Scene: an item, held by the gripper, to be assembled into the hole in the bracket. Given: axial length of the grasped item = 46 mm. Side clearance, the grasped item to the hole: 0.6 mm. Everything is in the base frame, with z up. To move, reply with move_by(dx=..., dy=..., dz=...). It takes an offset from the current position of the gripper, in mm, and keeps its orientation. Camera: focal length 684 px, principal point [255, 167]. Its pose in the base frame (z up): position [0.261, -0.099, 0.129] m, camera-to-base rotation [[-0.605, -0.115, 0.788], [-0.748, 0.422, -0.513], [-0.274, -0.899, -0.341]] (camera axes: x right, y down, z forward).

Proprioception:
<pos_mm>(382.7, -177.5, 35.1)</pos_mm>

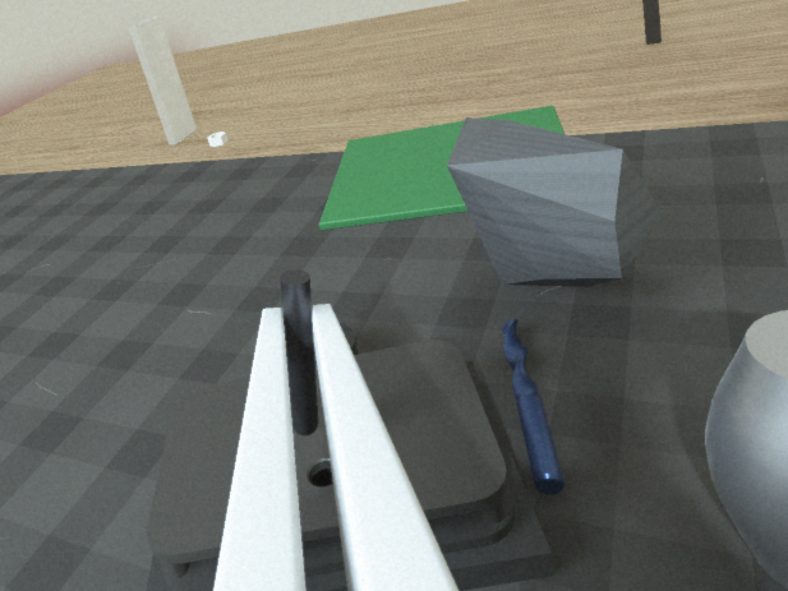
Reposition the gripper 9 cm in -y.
move_by(dx=0.0, dy=-90.0, dz=0.0)
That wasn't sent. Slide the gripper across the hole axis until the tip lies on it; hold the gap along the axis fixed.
move_by(dx=-6.6, dy=2.3, dz=0.0)
